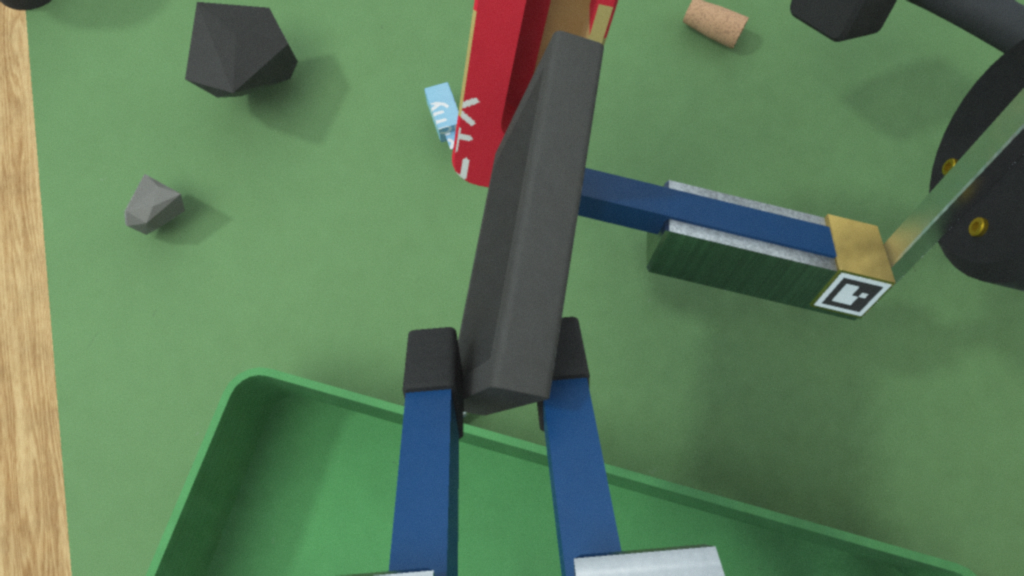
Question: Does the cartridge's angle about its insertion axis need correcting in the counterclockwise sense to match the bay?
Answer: Yes.
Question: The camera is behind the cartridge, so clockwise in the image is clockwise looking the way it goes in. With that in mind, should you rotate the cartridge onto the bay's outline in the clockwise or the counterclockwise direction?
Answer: Rotate it in the counterclockwise direction.
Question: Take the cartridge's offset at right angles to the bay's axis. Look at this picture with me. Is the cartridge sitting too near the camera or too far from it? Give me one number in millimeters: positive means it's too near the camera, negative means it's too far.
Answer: -10.1 mm
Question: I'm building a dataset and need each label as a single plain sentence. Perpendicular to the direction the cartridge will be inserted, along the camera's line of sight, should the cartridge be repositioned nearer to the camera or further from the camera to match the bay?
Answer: It should be repositioned nearer to the camera.
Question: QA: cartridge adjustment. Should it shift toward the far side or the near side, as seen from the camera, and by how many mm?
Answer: Near side, 10.1 mm
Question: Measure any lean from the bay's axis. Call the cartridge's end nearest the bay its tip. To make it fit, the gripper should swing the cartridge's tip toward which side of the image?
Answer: Left
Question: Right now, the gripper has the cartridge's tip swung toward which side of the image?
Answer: Right
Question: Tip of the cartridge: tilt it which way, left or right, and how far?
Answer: 6° to the left
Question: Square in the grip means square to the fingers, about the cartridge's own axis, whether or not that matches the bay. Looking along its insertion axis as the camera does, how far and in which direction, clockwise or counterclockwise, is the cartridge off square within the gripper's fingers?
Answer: It's 15° clockwise off square in the fingers.
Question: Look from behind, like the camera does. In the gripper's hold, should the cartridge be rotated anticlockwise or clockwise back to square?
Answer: It should be rotated anticlockwise by 15 degrees.
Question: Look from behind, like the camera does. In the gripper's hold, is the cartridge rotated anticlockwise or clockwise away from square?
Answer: It's rotated clockwise by 15 degrees.
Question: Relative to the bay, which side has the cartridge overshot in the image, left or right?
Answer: Left
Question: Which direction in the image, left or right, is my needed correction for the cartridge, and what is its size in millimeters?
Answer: Right, 1.9 mm
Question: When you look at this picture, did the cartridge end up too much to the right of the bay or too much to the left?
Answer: left
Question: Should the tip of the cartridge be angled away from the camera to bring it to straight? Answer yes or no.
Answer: yes
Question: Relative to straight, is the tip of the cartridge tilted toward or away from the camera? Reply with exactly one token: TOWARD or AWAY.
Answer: TOWARD
